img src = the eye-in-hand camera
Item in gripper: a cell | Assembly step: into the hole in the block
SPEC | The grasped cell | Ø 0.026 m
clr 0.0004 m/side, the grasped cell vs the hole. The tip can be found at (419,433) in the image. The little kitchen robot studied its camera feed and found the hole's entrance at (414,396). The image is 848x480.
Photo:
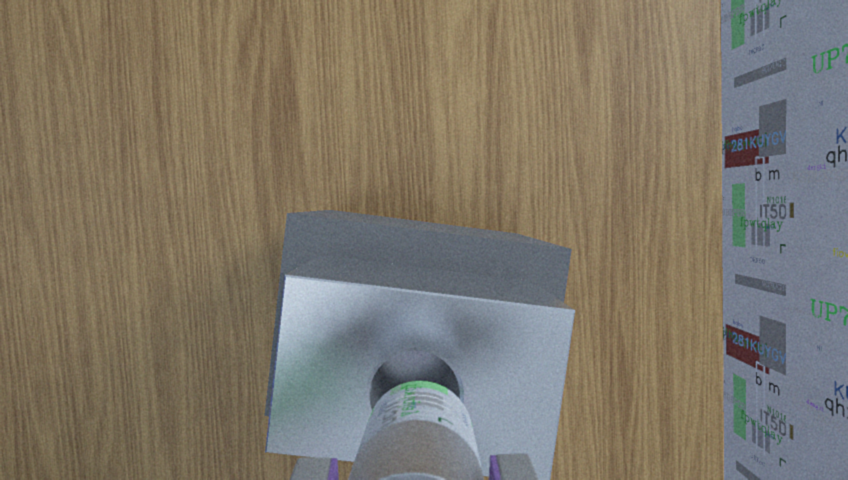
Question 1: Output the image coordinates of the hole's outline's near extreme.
(413,351)
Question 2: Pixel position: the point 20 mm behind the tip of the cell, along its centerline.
(417,470)
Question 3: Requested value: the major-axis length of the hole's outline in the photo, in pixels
91 px
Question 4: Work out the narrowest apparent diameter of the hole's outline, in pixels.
89 px
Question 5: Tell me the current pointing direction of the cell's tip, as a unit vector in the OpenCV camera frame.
[0.01, 0.00, 1.00]
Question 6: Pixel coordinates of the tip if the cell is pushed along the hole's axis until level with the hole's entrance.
(418,396)
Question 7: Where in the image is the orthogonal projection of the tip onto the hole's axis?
(415,433)
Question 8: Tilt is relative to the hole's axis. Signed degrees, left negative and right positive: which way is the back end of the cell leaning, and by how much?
-2°
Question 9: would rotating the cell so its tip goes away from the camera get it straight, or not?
no
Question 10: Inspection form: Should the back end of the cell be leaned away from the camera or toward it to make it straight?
The back end should be leaned 4° away from the camera.
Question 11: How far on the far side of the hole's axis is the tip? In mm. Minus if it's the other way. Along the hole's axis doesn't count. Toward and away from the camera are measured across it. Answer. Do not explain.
0.1
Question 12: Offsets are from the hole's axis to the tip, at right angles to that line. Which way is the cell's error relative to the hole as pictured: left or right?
Right
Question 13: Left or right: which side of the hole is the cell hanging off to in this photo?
right
